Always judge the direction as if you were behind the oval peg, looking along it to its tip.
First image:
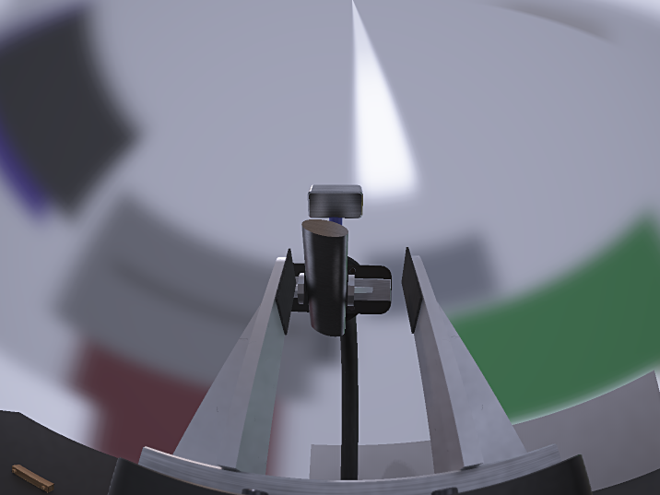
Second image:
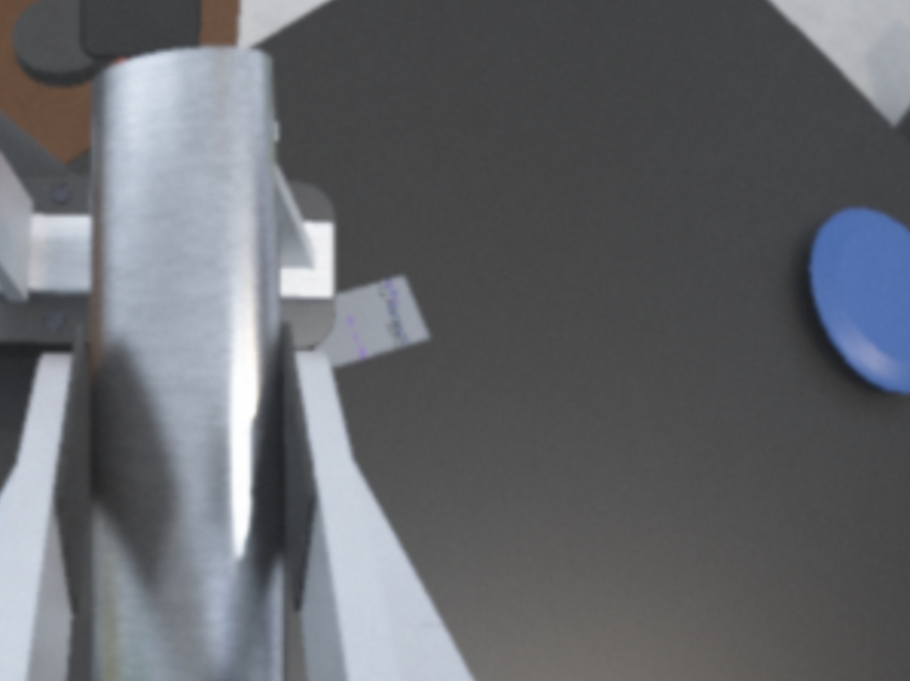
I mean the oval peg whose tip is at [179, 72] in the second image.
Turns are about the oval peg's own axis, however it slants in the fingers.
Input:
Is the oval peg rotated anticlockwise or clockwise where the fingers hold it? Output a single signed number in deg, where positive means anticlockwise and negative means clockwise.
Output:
22

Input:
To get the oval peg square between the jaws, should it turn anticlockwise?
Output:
No
